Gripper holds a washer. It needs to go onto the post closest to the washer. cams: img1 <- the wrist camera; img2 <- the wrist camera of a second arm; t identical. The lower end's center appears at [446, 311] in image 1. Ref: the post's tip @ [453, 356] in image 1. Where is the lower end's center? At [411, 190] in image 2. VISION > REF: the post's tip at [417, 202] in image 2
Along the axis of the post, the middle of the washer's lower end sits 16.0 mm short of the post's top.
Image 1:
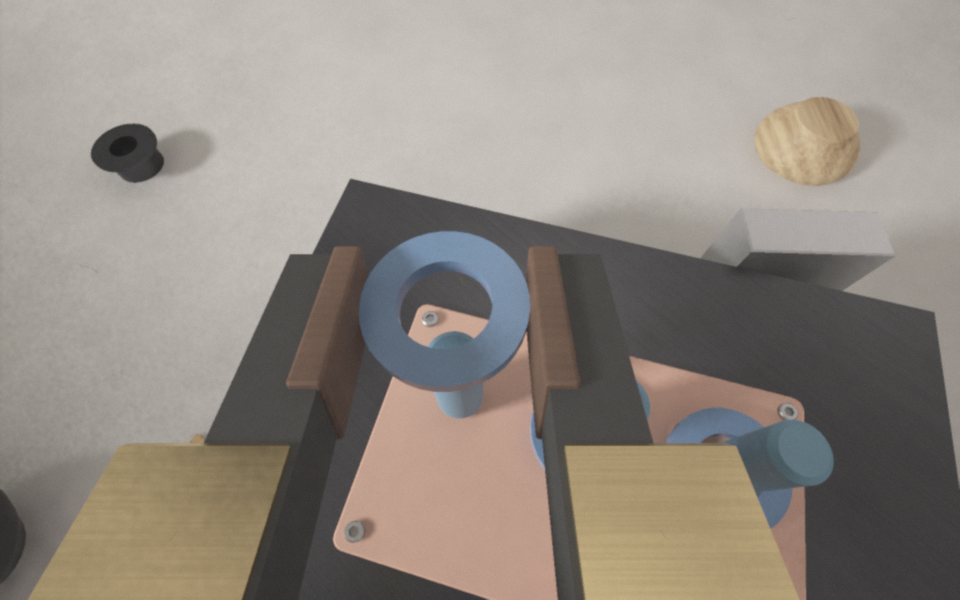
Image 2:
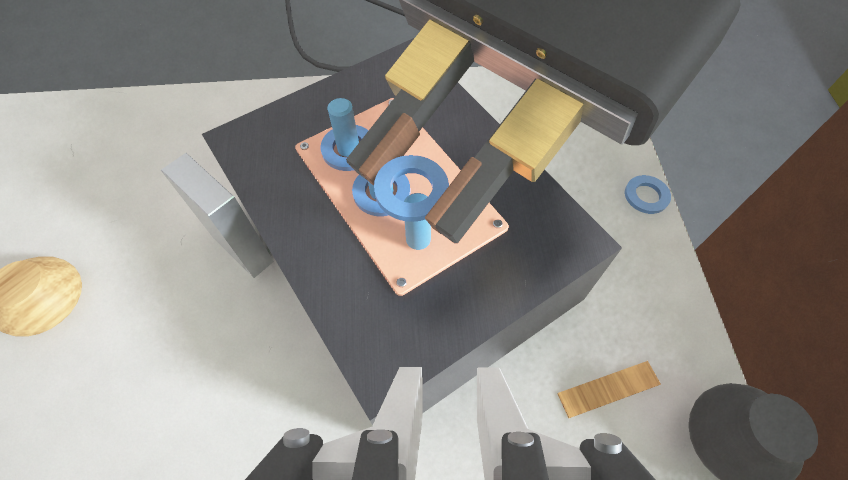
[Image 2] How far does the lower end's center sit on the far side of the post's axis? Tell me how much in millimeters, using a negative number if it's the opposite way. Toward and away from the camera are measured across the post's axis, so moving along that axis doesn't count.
-3.6
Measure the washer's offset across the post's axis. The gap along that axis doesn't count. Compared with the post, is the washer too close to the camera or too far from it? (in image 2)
Too close
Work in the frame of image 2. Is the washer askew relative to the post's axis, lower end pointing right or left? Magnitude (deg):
1° left
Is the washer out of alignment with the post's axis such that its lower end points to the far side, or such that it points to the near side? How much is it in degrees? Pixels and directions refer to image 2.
1° to the far side
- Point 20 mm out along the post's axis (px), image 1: [447, 323]
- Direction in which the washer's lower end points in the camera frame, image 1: [0.03, 0.43, 0.90]
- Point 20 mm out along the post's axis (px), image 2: [416, 178]
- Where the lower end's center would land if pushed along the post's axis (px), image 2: [412, 208]
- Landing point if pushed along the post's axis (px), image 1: [450, 339]
